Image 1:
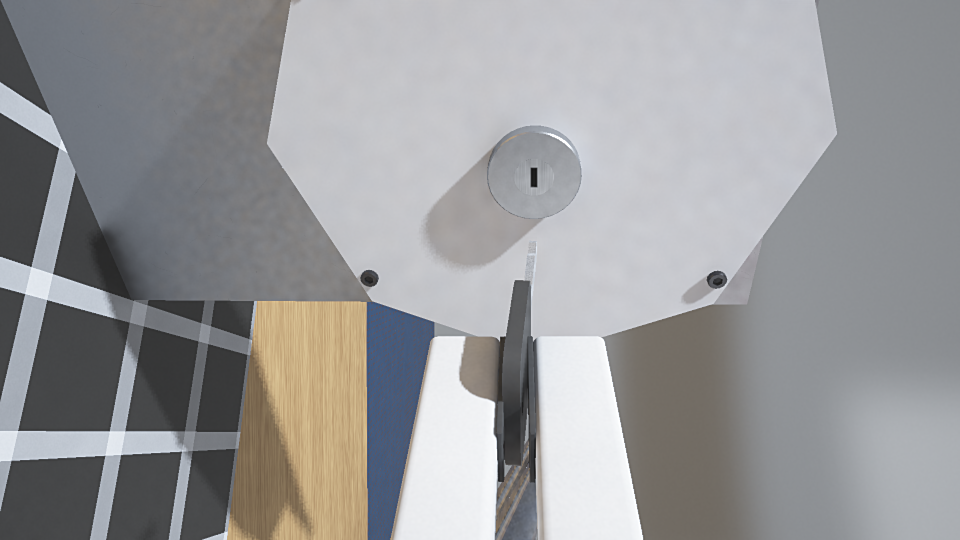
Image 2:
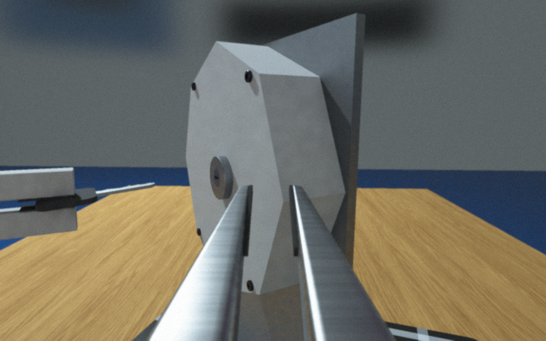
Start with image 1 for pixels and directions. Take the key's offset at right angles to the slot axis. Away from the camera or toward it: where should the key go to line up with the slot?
Toward it
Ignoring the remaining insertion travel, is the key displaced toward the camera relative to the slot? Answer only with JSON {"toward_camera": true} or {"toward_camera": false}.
{"toward_camera": false}
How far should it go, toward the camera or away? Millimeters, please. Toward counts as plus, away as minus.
+0.8 mm
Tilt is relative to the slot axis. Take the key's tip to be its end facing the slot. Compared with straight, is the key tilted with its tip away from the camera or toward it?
It's tilted with its tip toward the camera.
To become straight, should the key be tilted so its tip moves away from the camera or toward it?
It should be tilted so its tip moves away from the camera.
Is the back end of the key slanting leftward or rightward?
It slants leftward.
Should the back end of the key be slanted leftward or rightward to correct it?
It should be slanted rightward.
